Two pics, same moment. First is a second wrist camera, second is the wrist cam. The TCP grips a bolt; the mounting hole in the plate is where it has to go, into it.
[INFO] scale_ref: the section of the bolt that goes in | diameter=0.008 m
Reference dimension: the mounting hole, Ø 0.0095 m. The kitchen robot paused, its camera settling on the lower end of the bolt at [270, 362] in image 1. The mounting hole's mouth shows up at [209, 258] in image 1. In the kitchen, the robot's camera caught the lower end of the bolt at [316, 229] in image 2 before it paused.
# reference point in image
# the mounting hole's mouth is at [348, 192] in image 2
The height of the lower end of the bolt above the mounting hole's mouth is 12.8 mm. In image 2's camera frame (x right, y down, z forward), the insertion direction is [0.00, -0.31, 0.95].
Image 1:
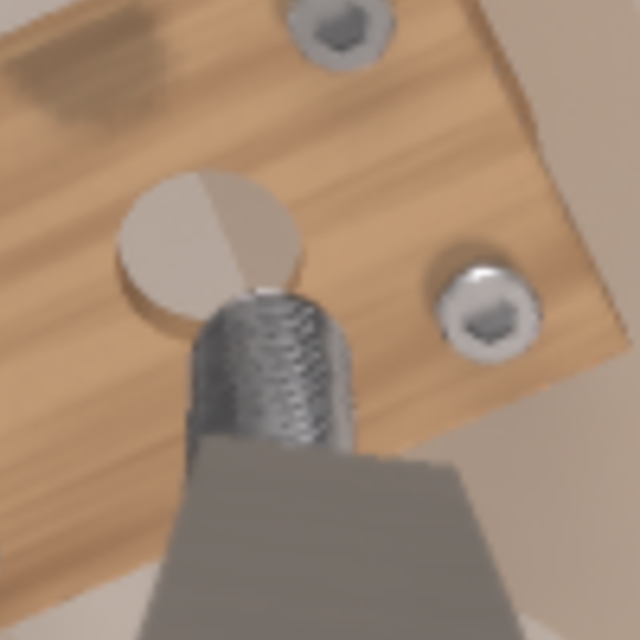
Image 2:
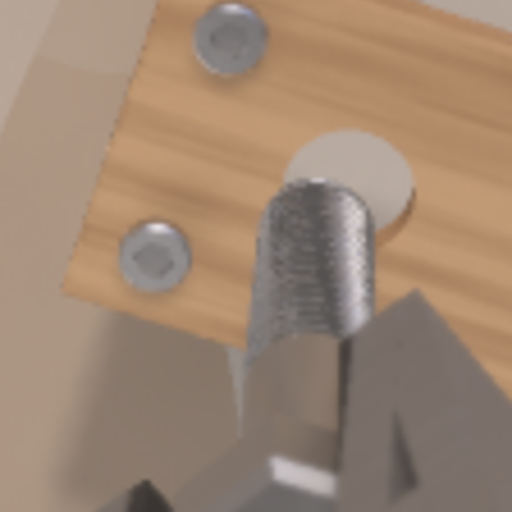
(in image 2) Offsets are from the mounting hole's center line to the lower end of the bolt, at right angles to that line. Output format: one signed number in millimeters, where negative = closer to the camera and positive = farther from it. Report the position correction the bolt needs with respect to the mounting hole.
2
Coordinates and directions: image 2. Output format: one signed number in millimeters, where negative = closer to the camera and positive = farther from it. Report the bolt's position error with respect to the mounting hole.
-2
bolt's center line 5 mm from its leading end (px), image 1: [270, 404]
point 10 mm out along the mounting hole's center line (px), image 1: [206, 334]
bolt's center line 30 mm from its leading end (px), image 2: [307, 426]
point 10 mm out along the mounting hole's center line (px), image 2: [347, 247]
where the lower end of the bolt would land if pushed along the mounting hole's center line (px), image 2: [320, 161]
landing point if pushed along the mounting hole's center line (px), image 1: [270, 264]
